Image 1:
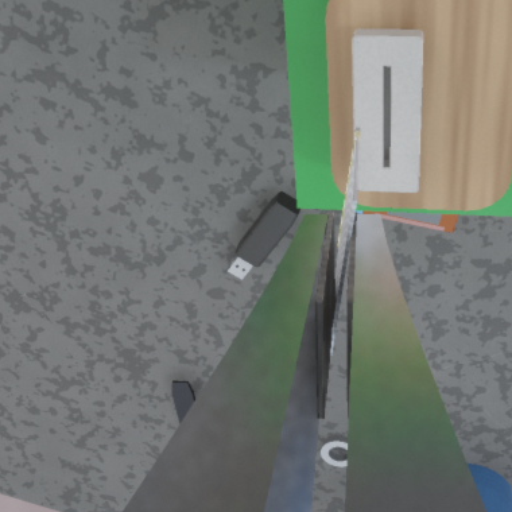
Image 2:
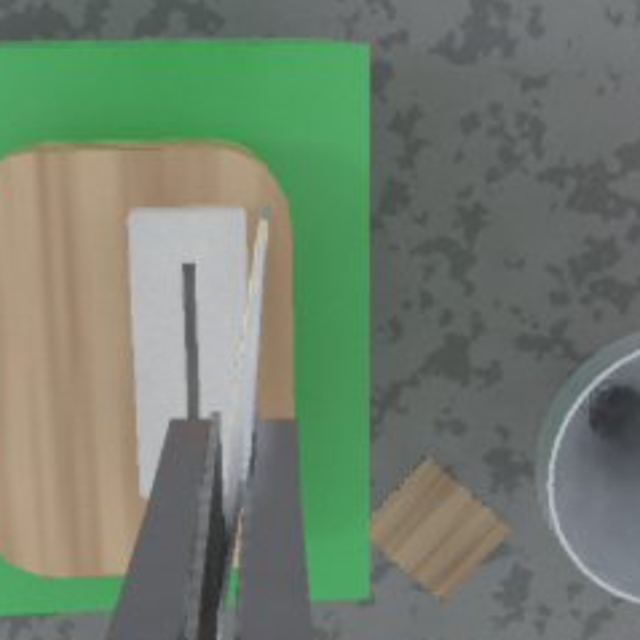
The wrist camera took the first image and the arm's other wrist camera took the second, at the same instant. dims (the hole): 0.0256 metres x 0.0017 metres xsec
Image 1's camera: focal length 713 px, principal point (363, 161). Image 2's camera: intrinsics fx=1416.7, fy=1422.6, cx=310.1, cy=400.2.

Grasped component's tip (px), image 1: (349, 181)
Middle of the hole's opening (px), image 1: (386, 119)
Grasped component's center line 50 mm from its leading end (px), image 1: (343, 268)
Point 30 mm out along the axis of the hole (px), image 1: (377, 187)
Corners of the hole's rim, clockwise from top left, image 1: (383, 66), (390, 66), (390, 167), (383, 167)
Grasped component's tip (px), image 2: (251, 298)
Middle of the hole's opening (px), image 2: (191, 358)
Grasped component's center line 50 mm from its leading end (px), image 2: (232, 531)
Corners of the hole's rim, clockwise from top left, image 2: (182, 264), (194, 263), (201, 449), (188, 450)
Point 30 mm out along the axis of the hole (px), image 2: (193, 418)
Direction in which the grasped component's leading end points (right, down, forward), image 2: [0.00, -0.50, 0.86]
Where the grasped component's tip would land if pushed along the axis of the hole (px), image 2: (247, 282)
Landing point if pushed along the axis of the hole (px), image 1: (354, 156)
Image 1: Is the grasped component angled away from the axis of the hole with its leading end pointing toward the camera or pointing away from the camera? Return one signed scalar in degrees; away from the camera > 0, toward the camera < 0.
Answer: 16
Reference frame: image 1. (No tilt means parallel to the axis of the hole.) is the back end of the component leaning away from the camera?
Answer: no
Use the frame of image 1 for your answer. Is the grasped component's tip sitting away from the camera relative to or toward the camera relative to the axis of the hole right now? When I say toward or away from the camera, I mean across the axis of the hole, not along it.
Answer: Away
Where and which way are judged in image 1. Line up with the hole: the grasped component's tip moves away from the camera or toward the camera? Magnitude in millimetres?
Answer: Toward, 11.2 mm
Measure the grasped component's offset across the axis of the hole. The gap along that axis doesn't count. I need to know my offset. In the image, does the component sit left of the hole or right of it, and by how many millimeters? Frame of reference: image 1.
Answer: Left of it, 5.9 mm
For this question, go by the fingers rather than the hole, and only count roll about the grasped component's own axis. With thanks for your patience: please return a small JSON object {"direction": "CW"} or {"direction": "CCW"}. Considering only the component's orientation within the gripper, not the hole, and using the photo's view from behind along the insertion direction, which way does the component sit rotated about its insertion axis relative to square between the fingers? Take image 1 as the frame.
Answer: {"direction": "CW"}
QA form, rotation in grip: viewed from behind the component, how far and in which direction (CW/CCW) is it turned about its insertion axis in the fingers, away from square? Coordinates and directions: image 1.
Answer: 9° CW
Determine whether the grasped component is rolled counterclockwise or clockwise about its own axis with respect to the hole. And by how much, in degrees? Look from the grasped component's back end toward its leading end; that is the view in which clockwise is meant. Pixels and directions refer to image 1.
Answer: Clockwise, 9°
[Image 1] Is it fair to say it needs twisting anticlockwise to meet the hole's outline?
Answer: Yes
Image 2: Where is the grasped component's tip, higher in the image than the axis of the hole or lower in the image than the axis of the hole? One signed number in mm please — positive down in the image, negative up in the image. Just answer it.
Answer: -10.2
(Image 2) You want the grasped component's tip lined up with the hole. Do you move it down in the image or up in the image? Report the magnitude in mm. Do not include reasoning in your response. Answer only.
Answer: Down, 10.2 mm
